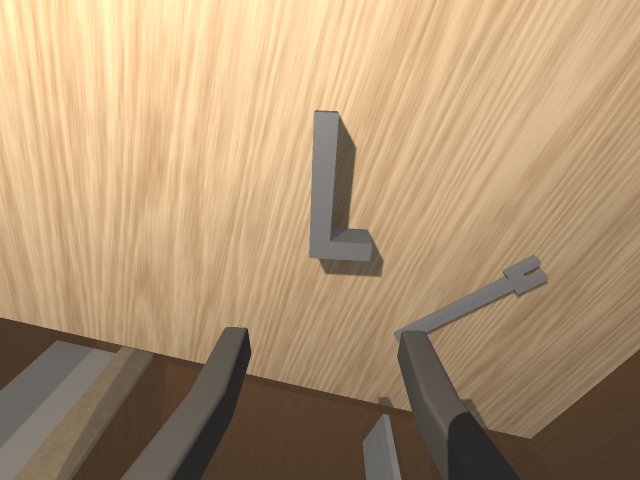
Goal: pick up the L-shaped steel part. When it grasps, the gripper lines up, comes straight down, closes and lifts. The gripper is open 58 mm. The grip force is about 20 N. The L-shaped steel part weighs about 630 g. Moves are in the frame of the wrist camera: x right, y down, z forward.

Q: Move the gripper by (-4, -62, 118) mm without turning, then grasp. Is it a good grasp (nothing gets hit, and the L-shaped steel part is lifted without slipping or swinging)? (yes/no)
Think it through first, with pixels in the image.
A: Open fingertips: (281, 213) and (353, 213)
Their height above the table: 32 mm
Way in: clear.
Between the pads: nothing. They close 3 mm short of it.
Answer: no
